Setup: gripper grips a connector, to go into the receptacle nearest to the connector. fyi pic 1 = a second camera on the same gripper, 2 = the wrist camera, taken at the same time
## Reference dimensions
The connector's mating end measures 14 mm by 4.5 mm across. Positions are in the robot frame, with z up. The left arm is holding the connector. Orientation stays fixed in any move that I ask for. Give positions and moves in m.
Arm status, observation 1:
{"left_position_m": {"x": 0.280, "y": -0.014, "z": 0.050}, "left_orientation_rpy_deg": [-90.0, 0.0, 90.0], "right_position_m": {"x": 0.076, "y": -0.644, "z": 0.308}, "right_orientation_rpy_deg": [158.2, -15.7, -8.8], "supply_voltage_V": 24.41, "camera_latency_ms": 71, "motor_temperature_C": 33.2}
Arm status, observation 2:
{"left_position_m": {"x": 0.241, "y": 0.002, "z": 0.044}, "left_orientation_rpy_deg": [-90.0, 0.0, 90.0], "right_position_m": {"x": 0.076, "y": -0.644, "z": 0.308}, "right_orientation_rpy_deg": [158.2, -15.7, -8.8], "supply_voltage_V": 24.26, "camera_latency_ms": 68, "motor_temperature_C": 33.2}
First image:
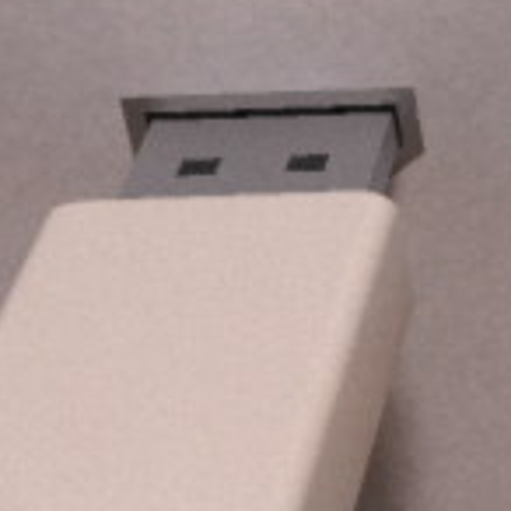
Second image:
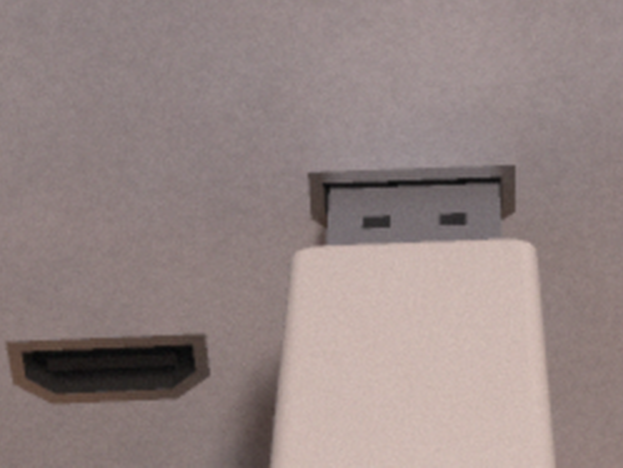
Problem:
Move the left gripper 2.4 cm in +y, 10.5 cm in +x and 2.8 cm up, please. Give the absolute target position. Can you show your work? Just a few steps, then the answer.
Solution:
Now at {"x": 0.241, "y": 0.002, "z": 0.044}
Move by {"x": 0.105, "y": 0.024, "z": 0.028}
x: 0.241 + 0.105 = 0.346
y: 0.002 + 0.024 = 0.026
z: 0.044 + 0.028 = 0.072
=> {"x": 0.346, "y": 0.026, "z": 0.072}
